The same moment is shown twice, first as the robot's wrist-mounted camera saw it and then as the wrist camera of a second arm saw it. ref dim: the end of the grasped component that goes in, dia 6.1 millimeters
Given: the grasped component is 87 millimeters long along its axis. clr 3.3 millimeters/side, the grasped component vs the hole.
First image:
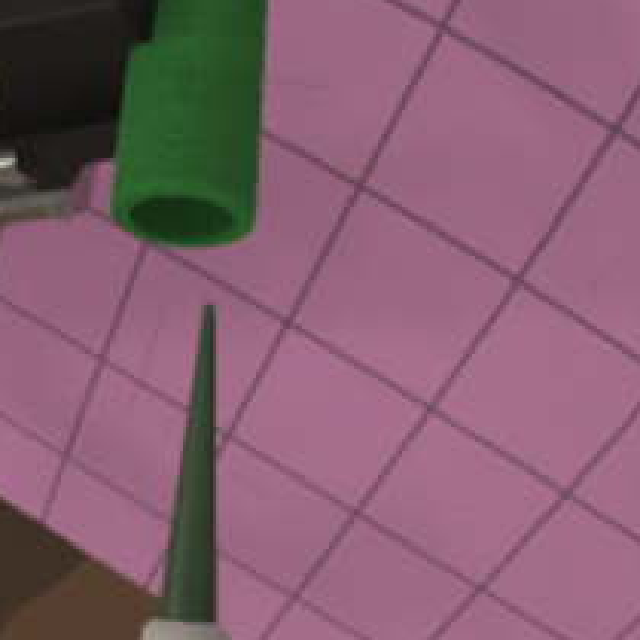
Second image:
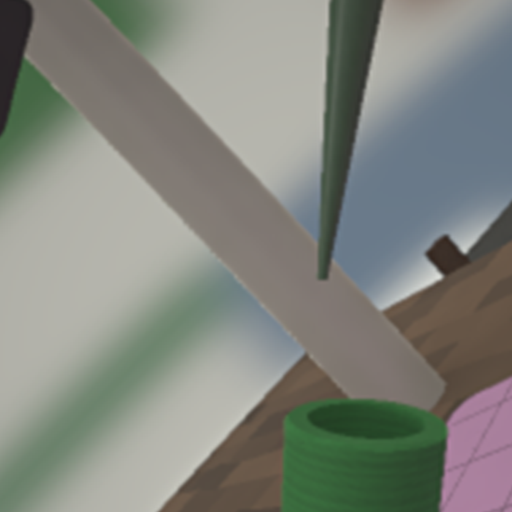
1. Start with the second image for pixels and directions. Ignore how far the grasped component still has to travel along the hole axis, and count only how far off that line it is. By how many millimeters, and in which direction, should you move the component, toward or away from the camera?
8 mm toward the camera
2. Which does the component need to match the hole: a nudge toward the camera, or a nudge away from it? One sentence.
It needs a nudge toward the camera.
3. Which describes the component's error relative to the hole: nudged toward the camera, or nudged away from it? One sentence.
It's nudged away from the camera.
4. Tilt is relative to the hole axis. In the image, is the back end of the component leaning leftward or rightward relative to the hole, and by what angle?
Rightward, 3°
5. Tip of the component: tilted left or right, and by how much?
Left by 3°
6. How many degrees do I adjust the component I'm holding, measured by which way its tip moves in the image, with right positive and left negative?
3°
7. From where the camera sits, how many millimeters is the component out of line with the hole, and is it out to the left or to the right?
6 mm, to the left
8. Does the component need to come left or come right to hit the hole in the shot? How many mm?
Right, 6 mm
